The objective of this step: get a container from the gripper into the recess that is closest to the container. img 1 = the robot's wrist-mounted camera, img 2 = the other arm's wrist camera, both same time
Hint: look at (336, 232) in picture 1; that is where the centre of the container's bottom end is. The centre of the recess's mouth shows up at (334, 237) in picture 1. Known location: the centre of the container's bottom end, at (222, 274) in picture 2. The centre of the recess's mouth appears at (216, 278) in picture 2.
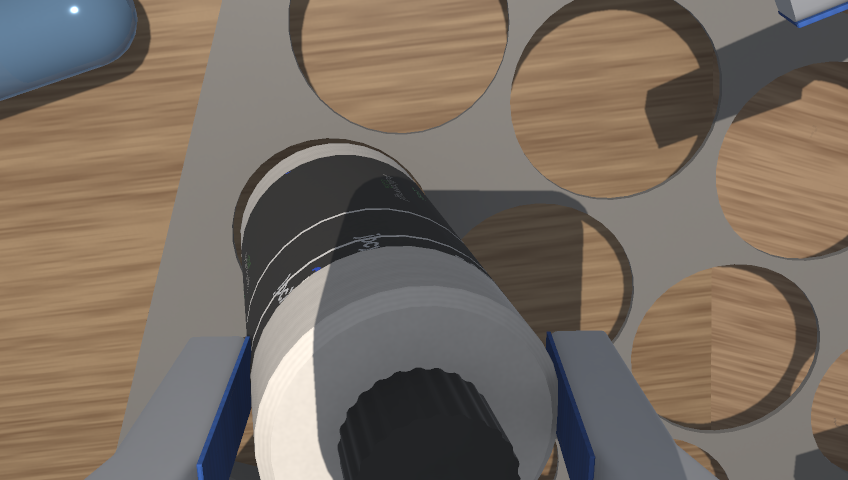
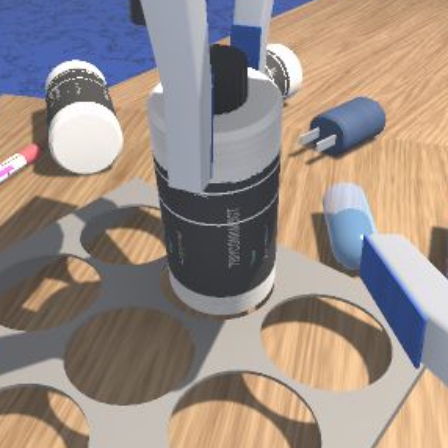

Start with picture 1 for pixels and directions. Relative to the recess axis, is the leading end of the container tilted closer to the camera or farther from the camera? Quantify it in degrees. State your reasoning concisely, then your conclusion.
Leading end at (336, 232)
50 mm back along its center line: (371, 323)
If it were straight, that would be at (314, 330)
The difference has a component of 16.0 px closer to the camera
At about 5.16 px/mm, that's 16.0 / 5.16 = 3.1 mm
Its tail end leans asin(3.1 / 50) = 4° that way, so its leading end points farther from the camera
=> farther, 4 deg
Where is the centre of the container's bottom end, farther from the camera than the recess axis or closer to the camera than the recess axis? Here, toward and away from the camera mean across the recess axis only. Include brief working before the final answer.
Picture 1: leading end at (336, 232), recess at (334, 237)
Picture 2: leading end at (222, 274), recess at (216, 278)
Let g be the gap along the axis, d the offset away from picture 1's camera, and s the offset to the right in picture 1
s ≈ 0.2 mm
In picture 1 it looks -1.1 mm out along the axis: 0.35 g + 0.94 d = -1.1
In picture 2 it looks 2.0 mm out along the axis: 0.76 g + 0.36 d - 0.55 s = 2.0
Solving: g = 4.0 mm, d = -2.7 mm
=> closer
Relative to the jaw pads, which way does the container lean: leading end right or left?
left
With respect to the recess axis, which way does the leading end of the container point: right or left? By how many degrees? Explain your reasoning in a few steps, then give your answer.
Leading end at (336, 232)
50 mm back along its center line: (371, 323)
If it were straight, that would be at (314, 330)
The difference has a component of 53.9 px right
At about 5.73 px/mm, that's 53.9 / 5.73 = 9.4 mm
Its tail end leans asin(9.4 / 50) = 11° that way, so its leading end points left
=> left, 11 deg
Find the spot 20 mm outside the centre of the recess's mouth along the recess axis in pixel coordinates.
(327, 269)
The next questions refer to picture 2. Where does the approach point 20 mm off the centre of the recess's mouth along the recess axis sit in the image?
(217, 240)
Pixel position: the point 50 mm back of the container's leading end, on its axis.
(218, 184)
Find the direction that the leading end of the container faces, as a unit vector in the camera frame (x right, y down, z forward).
[0.07, 0.75, 0.66]
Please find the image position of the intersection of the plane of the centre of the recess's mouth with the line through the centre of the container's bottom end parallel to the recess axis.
(221, 281)
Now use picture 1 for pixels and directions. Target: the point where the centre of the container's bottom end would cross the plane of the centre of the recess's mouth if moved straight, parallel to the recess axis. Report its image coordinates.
(337, 227)
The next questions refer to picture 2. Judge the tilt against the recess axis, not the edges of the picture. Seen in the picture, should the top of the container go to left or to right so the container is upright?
right
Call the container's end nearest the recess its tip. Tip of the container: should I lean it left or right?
Left.
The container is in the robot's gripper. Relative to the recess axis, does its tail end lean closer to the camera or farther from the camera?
closer
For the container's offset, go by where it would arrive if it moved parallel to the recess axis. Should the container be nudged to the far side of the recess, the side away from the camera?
Yes
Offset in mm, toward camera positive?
1.6 mm
